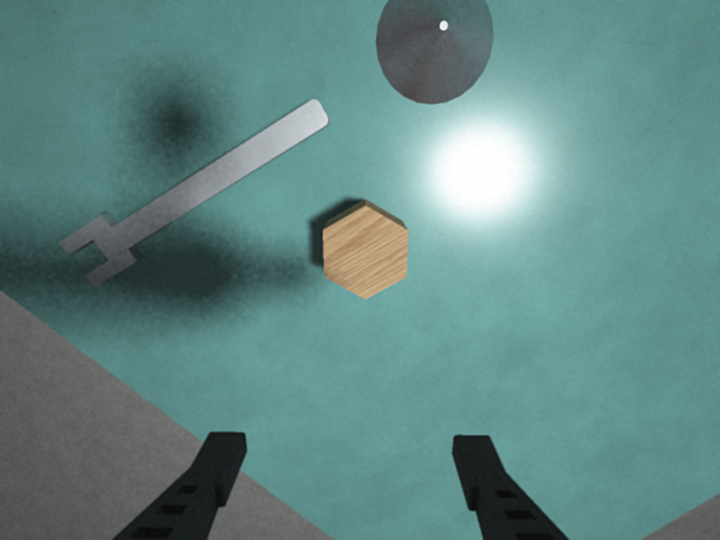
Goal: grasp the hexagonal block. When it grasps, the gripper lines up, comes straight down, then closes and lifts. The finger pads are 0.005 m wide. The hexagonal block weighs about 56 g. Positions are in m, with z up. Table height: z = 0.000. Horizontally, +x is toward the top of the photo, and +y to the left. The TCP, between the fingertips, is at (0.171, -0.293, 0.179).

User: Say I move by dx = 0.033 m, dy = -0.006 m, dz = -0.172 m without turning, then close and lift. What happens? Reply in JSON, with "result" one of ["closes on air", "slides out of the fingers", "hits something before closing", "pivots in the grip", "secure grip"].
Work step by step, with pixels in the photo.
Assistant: Open fingertips: (323, 225) and (408, 226)
Their height above the table: 0.007 m
Way in: clear.
The fingers overlap it by 0.030 m from their tips.
Width at the pads: 0.053 m
Once gripped, the pads press on it head-on.
Weight: about 56 g
Center of mass: (365, 247), 0.013 m horizontally from the middle of where it's gripped
The pads can hold that.
Answer: {"result": "secure grip"}

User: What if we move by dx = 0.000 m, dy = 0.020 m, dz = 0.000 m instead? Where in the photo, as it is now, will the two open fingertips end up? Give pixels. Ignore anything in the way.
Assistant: (177, 441) and (381, 443)

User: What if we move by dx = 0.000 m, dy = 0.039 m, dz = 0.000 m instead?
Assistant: (115, 440) and (318, 443)
